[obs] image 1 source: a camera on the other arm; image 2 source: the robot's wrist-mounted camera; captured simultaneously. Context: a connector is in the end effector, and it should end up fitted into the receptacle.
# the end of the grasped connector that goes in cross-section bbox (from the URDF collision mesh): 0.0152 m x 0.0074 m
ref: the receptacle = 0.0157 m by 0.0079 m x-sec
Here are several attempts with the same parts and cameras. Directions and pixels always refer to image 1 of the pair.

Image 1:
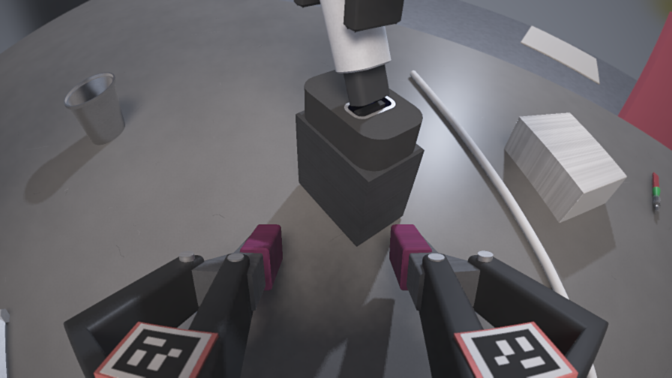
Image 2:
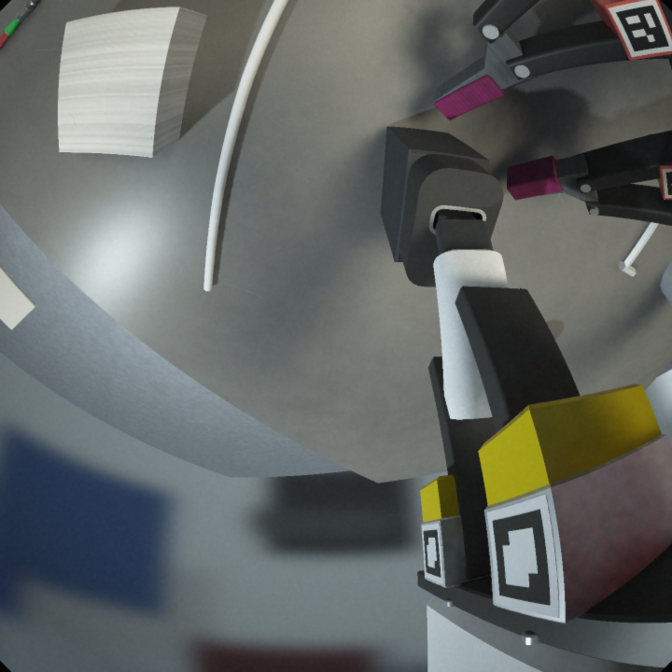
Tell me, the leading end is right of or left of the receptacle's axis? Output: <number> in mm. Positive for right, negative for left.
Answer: -0.2
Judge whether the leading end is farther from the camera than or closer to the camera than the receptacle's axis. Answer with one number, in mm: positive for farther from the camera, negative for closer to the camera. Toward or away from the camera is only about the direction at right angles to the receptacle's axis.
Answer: 0.1
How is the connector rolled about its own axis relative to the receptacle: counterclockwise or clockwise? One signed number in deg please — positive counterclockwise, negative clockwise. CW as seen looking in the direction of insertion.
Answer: 9
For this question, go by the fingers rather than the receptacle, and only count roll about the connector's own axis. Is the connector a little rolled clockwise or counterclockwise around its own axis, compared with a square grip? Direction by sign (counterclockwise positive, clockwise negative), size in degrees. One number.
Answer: 9
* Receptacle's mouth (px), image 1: (370, 105)
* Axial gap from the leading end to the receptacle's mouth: 2.1 mm

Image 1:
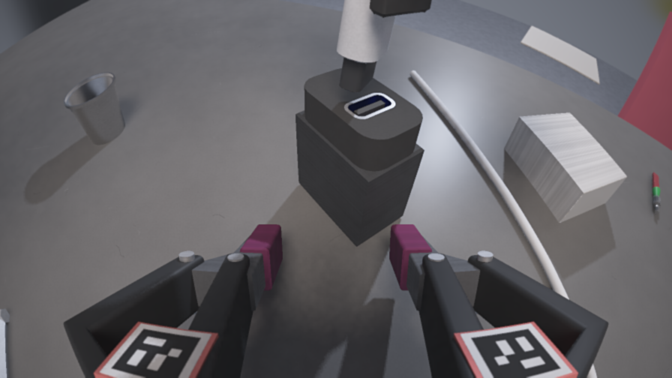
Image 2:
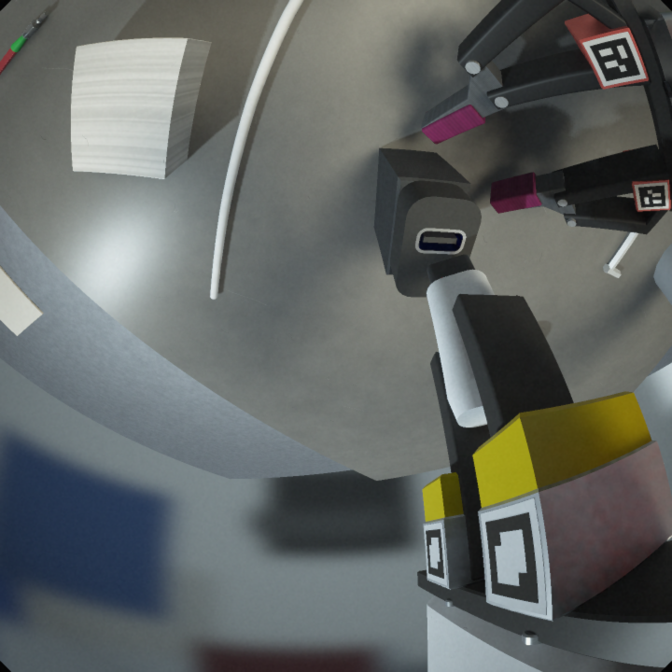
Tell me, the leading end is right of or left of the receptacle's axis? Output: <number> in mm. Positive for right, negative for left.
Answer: -5.4
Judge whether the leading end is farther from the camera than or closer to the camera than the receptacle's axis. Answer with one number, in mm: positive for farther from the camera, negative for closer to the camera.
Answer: 2.6
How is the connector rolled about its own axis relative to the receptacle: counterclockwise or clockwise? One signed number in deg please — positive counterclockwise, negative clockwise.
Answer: 27
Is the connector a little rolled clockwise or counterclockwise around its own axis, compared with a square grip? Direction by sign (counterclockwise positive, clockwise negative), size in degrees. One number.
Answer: 27
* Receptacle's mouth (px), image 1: (370, 105)
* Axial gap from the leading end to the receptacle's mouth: 7.1 mm
